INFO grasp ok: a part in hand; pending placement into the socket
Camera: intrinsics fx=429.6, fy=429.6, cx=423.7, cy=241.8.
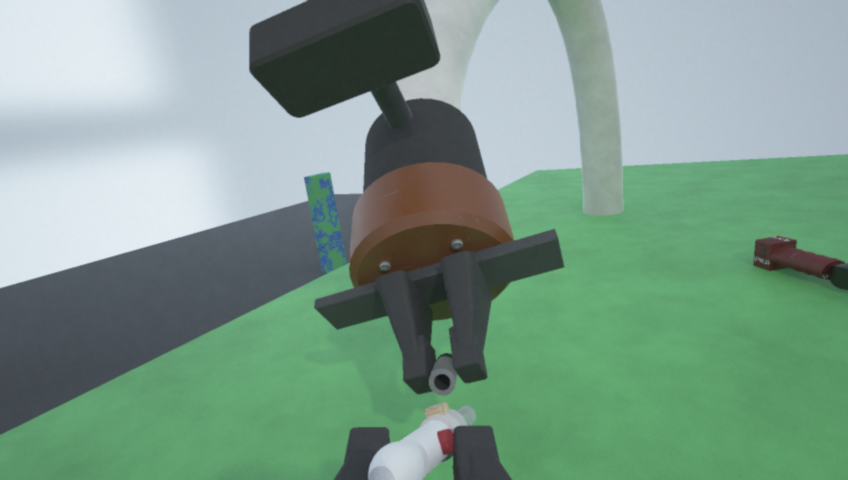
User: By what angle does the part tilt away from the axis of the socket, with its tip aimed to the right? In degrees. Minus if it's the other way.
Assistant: 18
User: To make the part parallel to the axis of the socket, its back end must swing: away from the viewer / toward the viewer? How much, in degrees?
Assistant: 4 degrees away
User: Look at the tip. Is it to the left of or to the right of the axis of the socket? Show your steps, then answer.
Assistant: Tip at (467, 415), socket at (442, 382)
Gap along the axis ≈ 17.7 mm
Pushed straight in, it lands at (468, 396)
Its miss has a component of 28.6 px to the right
Scale that way ≈ 2.75 px/mm
Offset = 28.6 / 2.75 = 10.4 mm
=> Right
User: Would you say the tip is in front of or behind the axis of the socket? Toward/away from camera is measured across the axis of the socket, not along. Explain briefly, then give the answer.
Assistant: Tip at (467, 415), socket at (442, 382)
Gap along the axis ≈ 17.7 mm
Pushed straight in, it lands at (468, 396)
Its miss has a component of 8.0 px away from the viewer
Scale that way ≈ 2.71 px/mm
Offset = 8.0 / 2.71 = 3.0 mm
=> Behind
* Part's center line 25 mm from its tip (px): (438, 438)
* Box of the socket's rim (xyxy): [433, 373, 450, 390]
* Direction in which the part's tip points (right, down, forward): [0.41, 0.12, 0.91]
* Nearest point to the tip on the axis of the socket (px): (437, 399)
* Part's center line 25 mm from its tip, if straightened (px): (464, 452)
